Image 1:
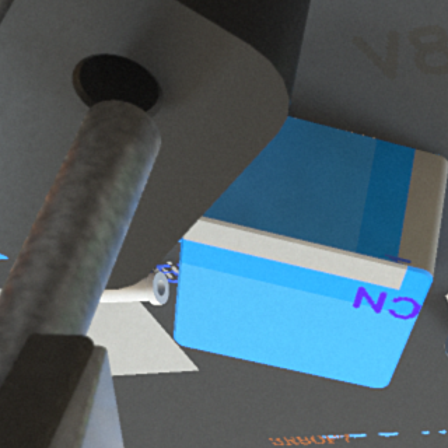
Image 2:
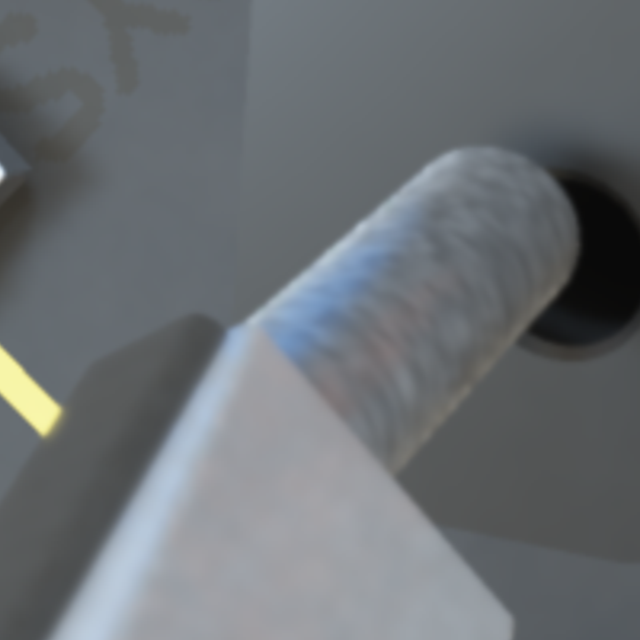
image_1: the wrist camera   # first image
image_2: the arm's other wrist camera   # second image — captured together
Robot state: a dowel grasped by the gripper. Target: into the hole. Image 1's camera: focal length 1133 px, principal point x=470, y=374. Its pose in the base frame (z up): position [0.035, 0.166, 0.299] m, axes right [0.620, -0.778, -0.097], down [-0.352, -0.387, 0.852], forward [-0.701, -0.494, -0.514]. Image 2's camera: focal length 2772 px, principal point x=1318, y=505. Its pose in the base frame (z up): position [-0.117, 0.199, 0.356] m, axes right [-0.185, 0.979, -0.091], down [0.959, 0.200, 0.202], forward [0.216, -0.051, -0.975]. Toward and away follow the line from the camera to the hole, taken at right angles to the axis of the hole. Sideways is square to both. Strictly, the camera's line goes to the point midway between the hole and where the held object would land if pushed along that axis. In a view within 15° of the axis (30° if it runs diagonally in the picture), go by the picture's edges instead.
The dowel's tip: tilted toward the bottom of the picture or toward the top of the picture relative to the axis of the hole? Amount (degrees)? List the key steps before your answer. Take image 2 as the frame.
Tip at x=494, y=228
20 mm back along its center line: x=376, y=344
If it were straight, that would be at x=345, y=299
The difference has a component of 55.0 px toward the bottom of the picture
At about 19.62 px/mm, that's 55.0 / 19.62 = 2.8 mm
Its rear end leans asin(2.8 / 20) = 8° that way, so its tip points toward the top of the picture
=> Up, 8°
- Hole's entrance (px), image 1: x=117, y=89
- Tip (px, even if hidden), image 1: x=123, y=130
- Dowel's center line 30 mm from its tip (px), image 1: x=57, y=282
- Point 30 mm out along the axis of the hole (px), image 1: x=61, y=260
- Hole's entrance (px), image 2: x=561, y=265
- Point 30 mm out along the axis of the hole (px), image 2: x=342, y=383
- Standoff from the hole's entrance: 3.9 mm
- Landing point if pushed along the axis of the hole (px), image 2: x=520, y=216
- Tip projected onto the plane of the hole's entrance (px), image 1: x=129, y=110
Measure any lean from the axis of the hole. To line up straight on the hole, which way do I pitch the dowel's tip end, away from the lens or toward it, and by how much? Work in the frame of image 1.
Toward the lens, 7°
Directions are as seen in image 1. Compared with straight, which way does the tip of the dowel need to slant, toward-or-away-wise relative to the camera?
Toward the camera
